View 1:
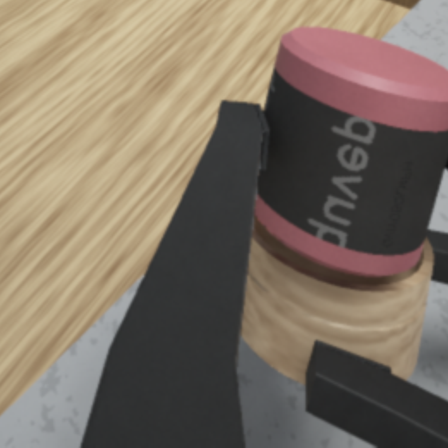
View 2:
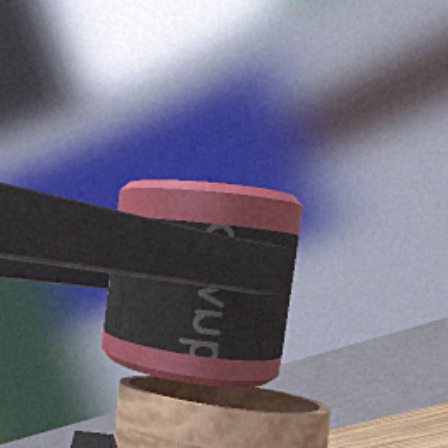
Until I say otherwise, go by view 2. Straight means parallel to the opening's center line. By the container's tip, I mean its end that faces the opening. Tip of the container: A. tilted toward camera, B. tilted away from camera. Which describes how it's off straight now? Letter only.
B

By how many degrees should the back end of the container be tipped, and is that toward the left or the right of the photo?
3°, toward the left.

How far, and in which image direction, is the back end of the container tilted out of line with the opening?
3° to the right

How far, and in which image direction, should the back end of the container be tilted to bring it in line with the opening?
3° to the left

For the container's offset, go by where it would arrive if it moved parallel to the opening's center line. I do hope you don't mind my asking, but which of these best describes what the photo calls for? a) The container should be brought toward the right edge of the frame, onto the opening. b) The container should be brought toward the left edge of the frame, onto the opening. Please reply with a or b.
a
